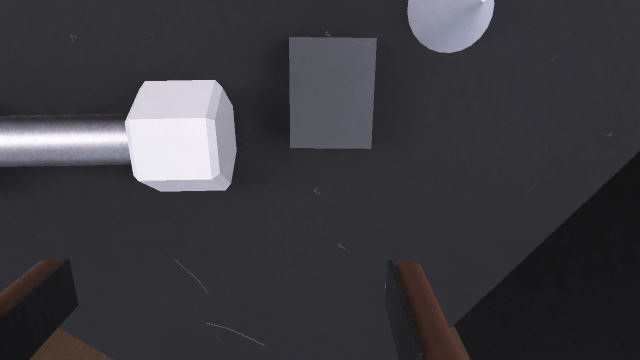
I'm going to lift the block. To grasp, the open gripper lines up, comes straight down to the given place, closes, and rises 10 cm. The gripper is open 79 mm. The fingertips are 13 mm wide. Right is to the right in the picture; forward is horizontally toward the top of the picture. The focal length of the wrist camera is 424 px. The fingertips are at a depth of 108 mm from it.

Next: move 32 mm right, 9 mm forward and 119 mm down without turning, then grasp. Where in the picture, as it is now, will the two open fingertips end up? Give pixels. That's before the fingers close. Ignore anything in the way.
[259, 140] and [413, 140]

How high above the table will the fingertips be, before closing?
6 mm

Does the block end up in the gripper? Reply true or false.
true
